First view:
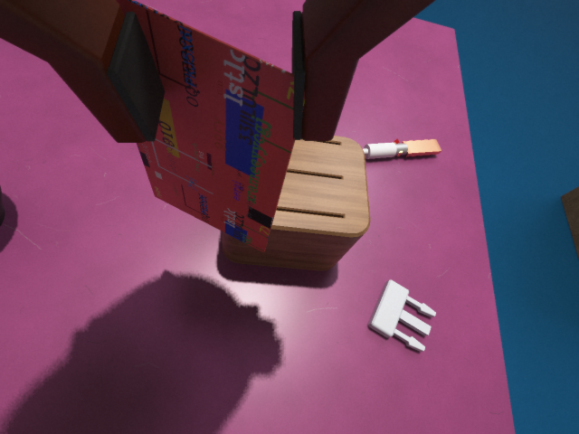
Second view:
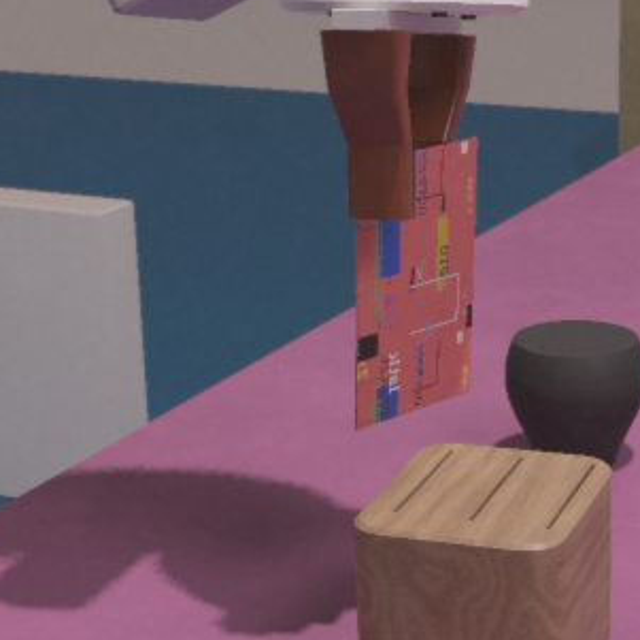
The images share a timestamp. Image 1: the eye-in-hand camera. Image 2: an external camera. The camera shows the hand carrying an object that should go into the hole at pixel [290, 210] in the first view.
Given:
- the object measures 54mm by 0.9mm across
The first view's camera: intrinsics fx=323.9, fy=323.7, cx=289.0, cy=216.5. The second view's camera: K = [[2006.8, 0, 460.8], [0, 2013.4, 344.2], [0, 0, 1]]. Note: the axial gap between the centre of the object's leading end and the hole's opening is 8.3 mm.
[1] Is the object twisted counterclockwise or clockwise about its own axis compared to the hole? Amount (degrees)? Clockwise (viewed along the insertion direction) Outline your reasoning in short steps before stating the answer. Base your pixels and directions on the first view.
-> Across its tip, its midline runs from x=158, y=197 to x=261, y=250
Matched to the hole, that would run from x=147, y=217 to x=268, y=229
So it's rolled about 24° clockwise
=> Clockwise, 24 degrees

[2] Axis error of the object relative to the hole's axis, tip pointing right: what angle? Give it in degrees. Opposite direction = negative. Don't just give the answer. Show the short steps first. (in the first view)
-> Tip at x=209, y=223
50 mm back along its center line: x=202, y=146
If it were straight, that would be at x=201, y=151
The difference has a component of 0.7 px left
At about 3.44 px/mm, that's 0.7 / 3.44 = 0.2 mm
Its top leans asin(0.2 / 50) = 0° that way
=> 0

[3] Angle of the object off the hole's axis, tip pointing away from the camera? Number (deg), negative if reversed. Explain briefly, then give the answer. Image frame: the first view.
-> Tip at x=209, y=223
50 mm back along its center line: x=202, y=146
If it were straight, that would be at x=201, y=151
The difference has a component of 5.8 px away from the camera
At about 2.72 px/mm, that's 5.8 / 2.72 = 2.1 mm
Its top leans asin(2.1 / 50) = 2° that way, so its tip points towards the camera
=> -2

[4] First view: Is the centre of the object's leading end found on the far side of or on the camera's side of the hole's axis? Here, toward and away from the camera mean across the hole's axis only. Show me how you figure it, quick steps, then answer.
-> The first view: tip at x=209, y=223, hole at x=290, y=210
The second view: tip at x=414, y=410, hole at x=423, y=478
Let g be the gap along the axis, d the offset away from the first view's camera, and s the offset to the right in the first view
s ≈ -35.9 mm
In the first view it looks -18.0 mm out along the axis: 0.5 g + 0.85 d + 0.2 s = -18.0
In the second view it looks 22.2 mm out along the axis: 0.93 g - 0.14 d - 0.33 s = 22.2
Solving: g = 8.5 mm, d = -17.7 mm
=> Camera's side

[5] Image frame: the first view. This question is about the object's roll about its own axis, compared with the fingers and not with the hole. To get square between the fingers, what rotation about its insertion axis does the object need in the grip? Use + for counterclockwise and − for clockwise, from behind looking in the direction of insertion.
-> 26°

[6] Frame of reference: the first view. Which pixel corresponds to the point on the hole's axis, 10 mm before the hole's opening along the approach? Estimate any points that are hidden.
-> x=294, y=200

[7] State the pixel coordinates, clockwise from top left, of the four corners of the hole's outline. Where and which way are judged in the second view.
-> x=448, y=450, x=452, y=450, x=397, y=510, x=393, y=509

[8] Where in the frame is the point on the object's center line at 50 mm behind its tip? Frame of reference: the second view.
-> x=416, y=261

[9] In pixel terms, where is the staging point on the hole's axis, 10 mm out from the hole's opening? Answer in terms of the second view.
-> x=423, y=448

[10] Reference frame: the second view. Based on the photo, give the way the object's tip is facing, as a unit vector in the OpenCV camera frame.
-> [-0.03, 0.95, 0.31]

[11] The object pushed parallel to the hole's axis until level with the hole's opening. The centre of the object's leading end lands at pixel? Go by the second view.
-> x=414, y=434

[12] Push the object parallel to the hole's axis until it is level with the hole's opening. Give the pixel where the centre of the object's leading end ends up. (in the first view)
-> x=210, y=231
